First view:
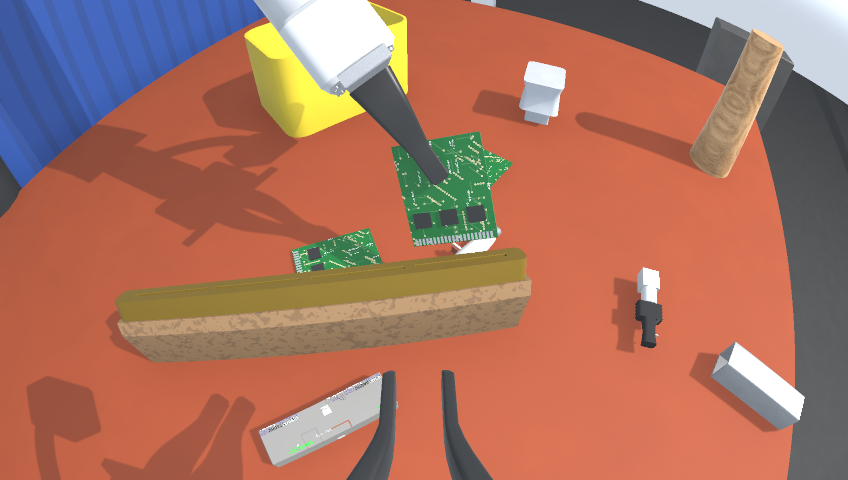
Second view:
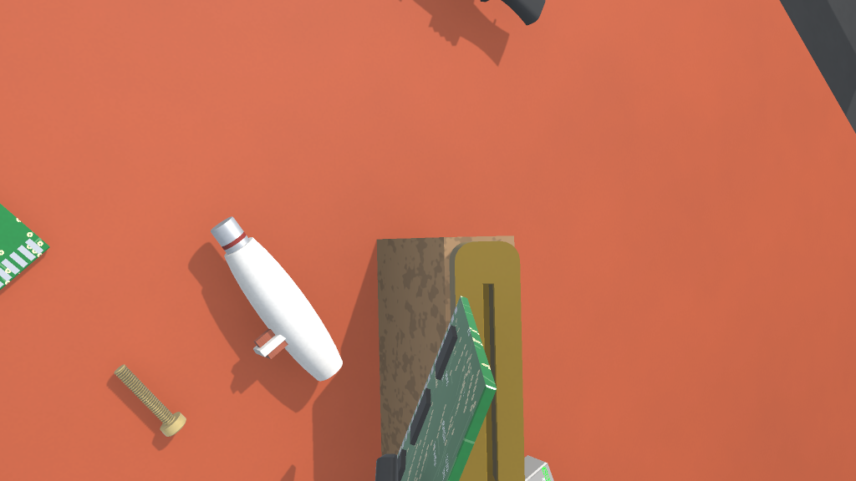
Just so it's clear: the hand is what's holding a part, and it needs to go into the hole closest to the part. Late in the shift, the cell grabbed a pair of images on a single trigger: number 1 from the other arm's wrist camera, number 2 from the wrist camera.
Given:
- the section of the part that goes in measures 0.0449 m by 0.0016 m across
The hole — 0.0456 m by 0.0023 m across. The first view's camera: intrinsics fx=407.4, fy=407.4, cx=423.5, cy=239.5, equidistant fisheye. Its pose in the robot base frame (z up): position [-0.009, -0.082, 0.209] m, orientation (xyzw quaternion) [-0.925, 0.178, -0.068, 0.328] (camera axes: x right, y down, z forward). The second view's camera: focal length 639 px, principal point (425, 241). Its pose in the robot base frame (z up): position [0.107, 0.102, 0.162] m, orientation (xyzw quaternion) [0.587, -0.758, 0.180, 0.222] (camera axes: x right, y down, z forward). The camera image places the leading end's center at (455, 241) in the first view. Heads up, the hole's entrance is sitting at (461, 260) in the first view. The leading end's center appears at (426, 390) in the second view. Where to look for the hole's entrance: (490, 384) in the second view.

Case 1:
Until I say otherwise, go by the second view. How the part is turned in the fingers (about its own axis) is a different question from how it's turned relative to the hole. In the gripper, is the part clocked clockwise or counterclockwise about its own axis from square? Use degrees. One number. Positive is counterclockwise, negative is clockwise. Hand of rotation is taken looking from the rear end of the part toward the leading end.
-22
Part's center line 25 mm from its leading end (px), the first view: (446, 195)

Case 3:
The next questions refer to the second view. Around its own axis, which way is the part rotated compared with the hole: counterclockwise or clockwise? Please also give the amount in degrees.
22 degrees clockwise
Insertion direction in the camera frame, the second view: [-0.07, 0.00, 1.00]
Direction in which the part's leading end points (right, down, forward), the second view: [-0.01, -0.13, 0.99]
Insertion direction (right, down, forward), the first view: [0.07, 0.93, 0.37]
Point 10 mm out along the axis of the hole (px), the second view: (498, 395)

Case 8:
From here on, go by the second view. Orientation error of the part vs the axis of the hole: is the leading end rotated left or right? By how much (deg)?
3 degrees right

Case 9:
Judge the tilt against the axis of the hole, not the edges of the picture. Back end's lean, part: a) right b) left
b

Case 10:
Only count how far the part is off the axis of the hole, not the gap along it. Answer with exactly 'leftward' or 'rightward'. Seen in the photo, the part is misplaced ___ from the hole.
leftward

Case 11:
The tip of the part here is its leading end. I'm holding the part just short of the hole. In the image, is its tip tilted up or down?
Up

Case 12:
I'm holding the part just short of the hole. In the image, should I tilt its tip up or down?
Down
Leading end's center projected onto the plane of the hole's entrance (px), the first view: (455, 248)
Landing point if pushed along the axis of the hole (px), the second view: (425, 386)
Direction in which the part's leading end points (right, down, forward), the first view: [0.21, 0.92, 0.32]
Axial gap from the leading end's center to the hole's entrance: 4.0 mm

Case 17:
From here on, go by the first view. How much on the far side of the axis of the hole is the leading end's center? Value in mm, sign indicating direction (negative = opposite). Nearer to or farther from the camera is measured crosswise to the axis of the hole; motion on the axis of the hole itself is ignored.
+14.5

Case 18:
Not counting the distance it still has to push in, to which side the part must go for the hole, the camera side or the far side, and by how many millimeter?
To the camera side, 14.5 mm.
